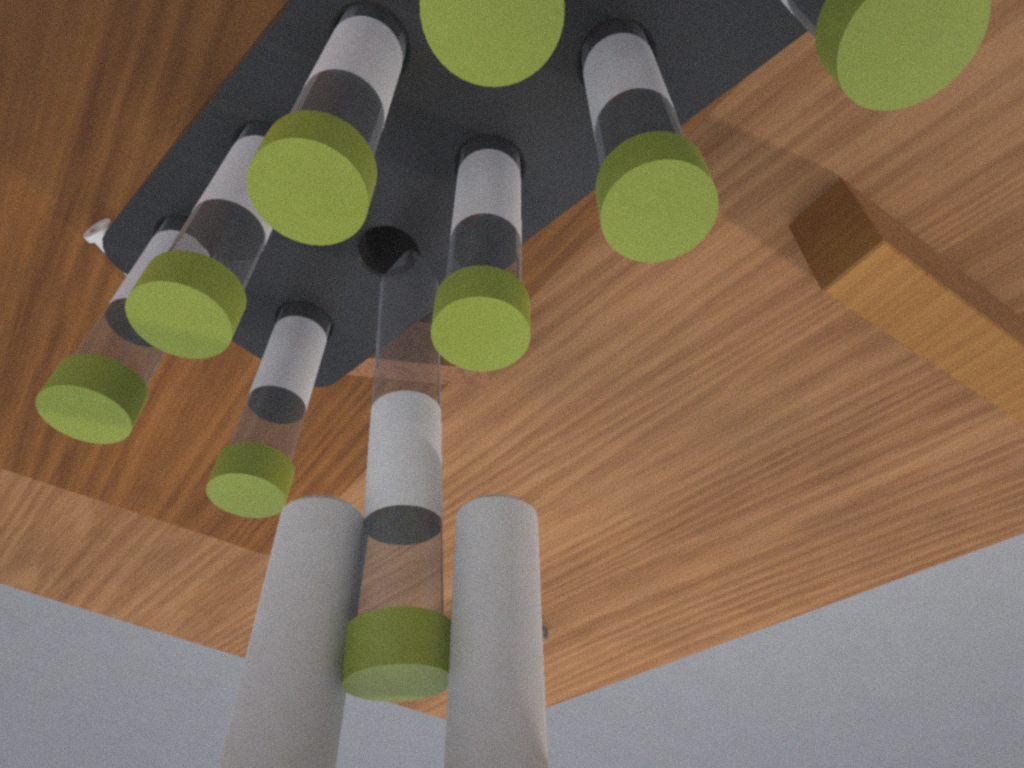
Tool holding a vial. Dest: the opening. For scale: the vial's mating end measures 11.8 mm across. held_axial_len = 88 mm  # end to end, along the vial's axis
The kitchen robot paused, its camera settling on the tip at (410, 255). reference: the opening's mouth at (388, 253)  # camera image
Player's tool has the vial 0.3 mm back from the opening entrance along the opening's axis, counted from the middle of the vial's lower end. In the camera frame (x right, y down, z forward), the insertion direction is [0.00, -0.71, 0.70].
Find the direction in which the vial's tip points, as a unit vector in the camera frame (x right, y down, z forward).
[-0.08, -0.75, 0.66]
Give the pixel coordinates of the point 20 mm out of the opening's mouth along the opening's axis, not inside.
(374, 312)
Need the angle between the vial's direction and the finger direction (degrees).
4°
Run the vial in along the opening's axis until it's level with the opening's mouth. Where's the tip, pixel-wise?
(411, 254)
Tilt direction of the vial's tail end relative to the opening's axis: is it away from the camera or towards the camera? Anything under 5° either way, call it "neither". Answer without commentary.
neither
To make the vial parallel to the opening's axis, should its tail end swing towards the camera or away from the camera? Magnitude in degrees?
towards, 1°
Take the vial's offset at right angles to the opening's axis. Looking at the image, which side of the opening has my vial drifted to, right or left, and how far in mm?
Right, 4.8 mm
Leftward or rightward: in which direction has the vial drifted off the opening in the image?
Rightward
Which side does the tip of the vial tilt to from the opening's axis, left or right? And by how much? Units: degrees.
left, 5°
